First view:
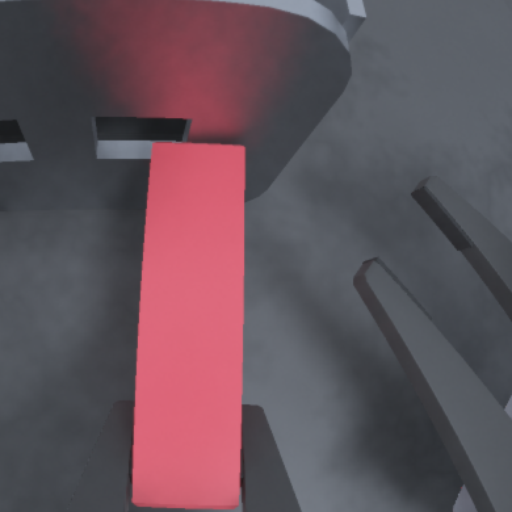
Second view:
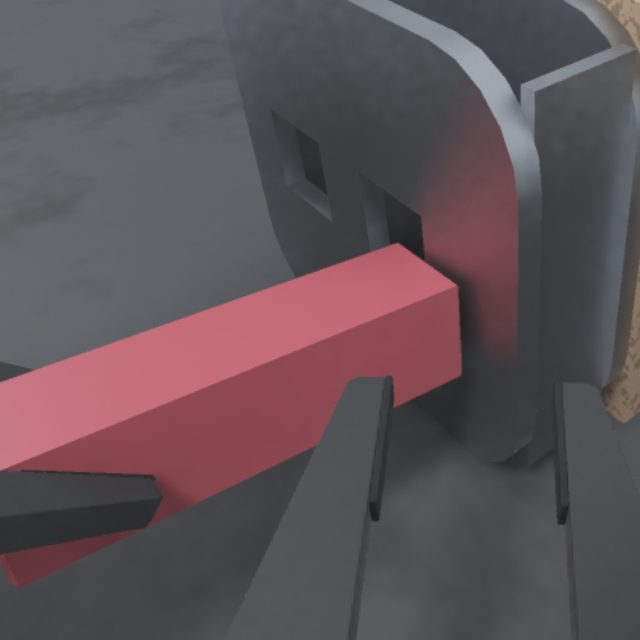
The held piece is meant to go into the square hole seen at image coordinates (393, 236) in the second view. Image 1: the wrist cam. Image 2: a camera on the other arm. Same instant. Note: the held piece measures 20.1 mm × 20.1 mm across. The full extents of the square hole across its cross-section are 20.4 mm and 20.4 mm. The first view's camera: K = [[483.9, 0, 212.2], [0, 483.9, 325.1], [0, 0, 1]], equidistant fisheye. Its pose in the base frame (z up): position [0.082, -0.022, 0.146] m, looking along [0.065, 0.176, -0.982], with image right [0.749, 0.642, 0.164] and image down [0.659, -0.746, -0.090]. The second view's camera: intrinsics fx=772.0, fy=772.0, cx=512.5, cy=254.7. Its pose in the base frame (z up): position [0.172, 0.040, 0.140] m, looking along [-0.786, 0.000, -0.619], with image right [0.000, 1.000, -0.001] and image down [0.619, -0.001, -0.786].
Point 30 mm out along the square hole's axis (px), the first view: [138, 272]
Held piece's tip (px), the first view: [197, 163]
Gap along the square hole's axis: 1.5 mm
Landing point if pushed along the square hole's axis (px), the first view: [197, 157]

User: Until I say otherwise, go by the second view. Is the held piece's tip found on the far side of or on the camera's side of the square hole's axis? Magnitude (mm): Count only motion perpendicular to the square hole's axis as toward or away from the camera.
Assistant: 4.0 mm to the camera's side

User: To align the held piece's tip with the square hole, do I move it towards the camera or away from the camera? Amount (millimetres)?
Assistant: 4.0 mm away
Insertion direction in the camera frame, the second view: [0.74, -0.42, 0.53]

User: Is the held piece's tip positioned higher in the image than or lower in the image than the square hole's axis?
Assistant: Lower

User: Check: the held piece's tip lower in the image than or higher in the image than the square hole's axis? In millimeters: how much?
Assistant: 15.6 mm lower
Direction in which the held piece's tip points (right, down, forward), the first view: [0.03, -0.98, 0.18]
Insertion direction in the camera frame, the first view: [-0.03, -1.00, 0.09]
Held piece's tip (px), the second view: [432, 306]

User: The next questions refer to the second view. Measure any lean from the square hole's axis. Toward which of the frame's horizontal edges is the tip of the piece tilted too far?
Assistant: Toward the bottom edge

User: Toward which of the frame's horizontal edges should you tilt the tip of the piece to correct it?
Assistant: Toward the top edge

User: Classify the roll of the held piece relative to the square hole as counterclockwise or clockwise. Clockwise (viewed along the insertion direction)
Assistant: Counterclockwise

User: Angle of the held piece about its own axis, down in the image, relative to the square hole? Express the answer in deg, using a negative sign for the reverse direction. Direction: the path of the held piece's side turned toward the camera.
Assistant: -7
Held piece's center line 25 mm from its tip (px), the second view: [313, 356]
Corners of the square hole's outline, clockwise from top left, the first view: [91, 117], [192, 118], [181, 159], [96, 158]
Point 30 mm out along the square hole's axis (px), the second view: [254, 304]
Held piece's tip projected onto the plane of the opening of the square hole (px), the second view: [439, 303]
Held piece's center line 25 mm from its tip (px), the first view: [193, 262]
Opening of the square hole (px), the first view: [140, 139]

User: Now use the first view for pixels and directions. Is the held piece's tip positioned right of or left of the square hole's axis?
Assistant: Right
